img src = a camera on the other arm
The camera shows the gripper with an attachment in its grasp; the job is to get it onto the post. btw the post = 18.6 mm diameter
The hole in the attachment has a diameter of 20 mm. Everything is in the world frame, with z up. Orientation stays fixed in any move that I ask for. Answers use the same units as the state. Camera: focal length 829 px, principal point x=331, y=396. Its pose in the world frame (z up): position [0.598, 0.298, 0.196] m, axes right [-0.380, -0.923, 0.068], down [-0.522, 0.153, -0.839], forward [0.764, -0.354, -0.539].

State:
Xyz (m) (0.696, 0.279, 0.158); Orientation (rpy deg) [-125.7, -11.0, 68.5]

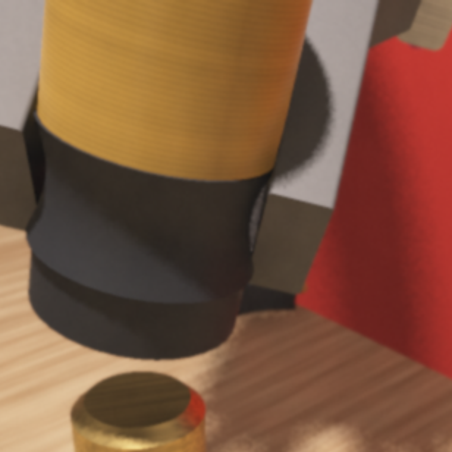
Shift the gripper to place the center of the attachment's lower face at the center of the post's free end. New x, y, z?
(0.694, 0.280, 0.145)

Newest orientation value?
[-125.7, -11.0, 68.5]
